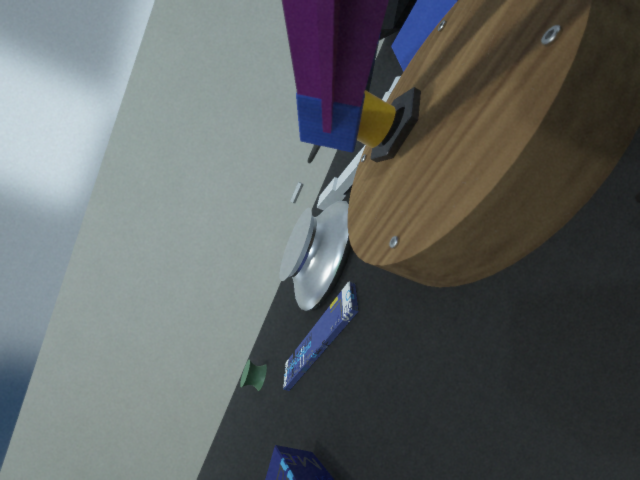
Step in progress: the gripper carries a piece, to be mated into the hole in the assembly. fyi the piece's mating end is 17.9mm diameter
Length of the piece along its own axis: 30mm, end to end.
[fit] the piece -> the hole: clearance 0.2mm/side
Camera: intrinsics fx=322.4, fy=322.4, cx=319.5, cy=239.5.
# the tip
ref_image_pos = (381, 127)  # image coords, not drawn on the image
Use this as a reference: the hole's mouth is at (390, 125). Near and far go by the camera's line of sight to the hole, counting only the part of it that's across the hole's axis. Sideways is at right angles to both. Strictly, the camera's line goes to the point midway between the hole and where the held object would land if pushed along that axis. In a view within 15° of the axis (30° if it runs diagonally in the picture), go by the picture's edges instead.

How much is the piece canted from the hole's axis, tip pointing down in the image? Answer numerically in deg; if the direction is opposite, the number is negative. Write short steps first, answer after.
Tip at (381, 127)
10 mm back along its center line: (361, 116)
If it were straight, that would be at (360, 116)
The difference has a component of 0.3 px up in the image
At about 2.69 px/mm, that's 0.3 / 2.69 = 0.1 mm
Its tail end leans asin(0.1 / 10) = 1° that way, so its tip points down in the image
Answer: 1
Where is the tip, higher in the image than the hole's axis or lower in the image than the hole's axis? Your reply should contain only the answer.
lower
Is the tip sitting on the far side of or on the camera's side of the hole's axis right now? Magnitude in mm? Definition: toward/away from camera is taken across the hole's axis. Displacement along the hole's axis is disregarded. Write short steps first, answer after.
Tip at (381, 127), hole at (390, 125)
Gap along the axis ≈ 7.4 mm
Pushed straight in, it lands at (396, 135)
Its miss has a component of 10.3 px towards the camera
Scale that way ≈ 0.76 px/mm
Offset = 10.3 / 0.76 = 13.6 mm
Answer: 13.6 mm to the camera's side
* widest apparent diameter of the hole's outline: 44 px
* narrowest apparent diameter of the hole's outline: 13 px
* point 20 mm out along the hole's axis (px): (351, 104)
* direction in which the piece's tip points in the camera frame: [0.89, 0.34, 0.32]
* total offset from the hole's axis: 13.9 mm
